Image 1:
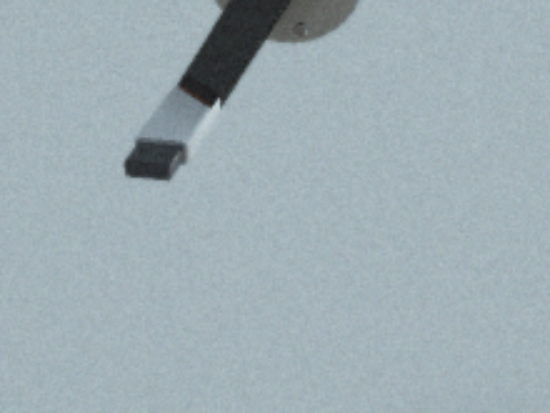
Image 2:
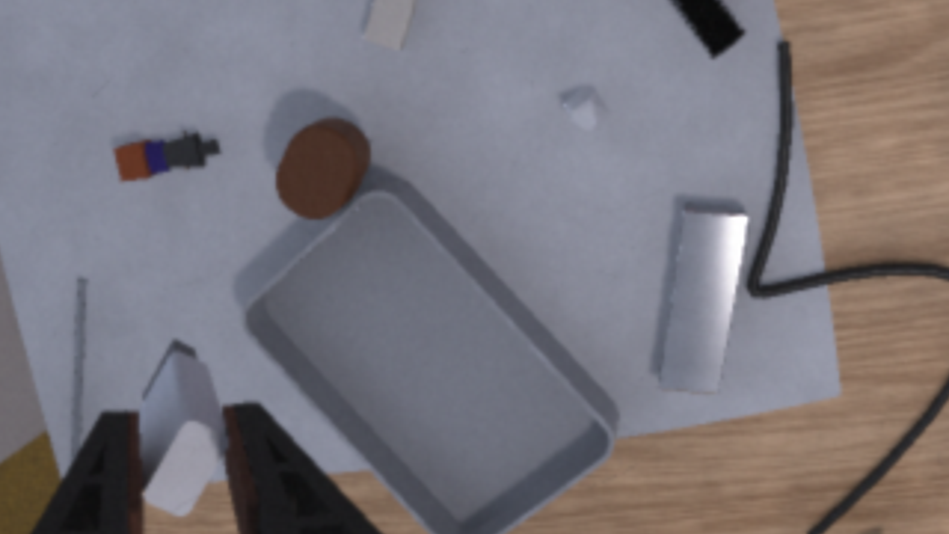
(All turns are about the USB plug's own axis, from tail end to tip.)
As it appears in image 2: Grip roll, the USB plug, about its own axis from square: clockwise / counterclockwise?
Clockwise
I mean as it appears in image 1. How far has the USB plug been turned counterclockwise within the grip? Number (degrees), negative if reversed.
30
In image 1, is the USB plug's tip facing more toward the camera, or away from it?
Toward
